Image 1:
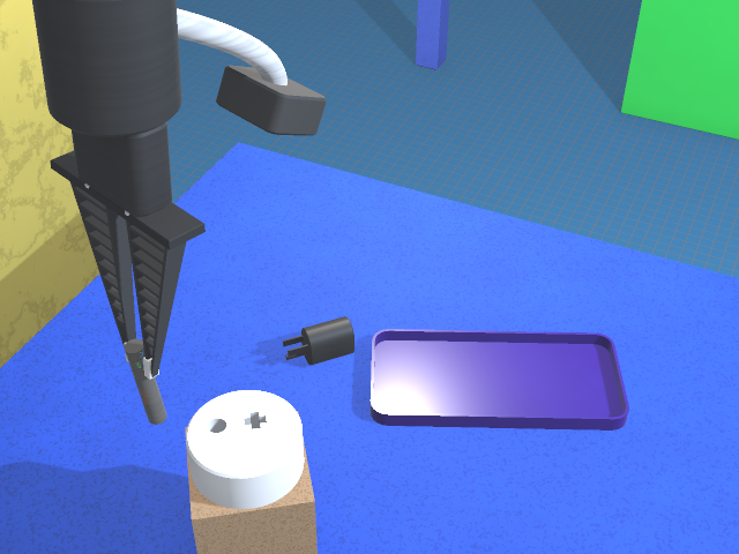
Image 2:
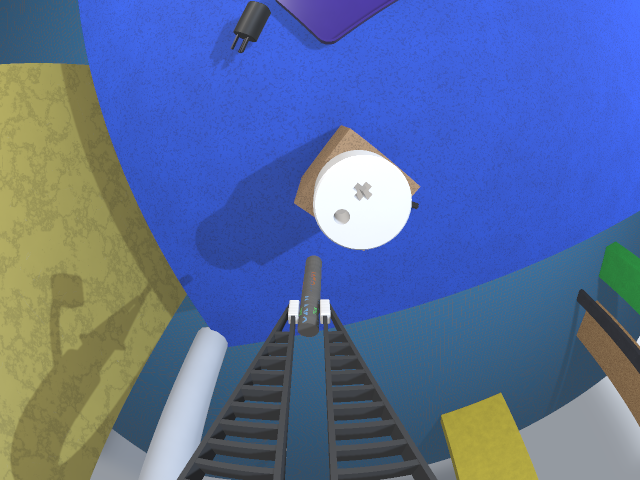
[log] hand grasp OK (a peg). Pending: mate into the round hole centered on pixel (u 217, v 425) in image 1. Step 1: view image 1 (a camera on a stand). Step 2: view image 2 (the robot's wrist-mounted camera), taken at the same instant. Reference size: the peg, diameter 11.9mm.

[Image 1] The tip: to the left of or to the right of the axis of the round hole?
left

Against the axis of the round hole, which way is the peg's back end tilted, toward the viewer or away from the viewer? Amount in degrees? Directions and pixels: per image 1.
1.2 degrees toward
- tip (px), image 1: [157, 417]
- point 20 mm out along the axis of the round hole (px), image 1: [214, 404]
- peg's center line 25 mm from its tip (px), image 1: [149, 391]
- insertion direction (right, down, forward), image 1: [0.00, 0.77, 0.64]
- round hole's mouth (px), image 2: [341, 216]
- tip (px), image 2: [313, 262]
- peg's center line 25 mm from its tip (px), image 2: [312, 283]
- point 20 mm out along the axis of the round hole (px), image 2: [343, 227]
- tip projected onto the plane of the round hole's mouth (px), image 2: [314, 251]
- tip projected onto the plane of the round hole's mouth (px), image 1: [160, 434]

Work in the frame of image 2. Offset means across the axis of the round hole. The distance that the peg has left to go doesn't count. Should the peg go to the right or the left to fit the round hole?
It should go to the right.

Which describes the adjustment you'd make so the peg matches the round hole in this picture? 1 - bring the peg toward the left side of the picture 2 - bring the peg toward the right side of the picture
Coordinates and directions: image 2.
2

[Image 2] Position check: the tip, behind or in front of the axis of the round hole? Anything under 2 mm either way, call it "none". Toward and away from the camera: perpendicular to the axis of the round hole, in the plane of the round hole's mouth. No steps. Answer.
behind
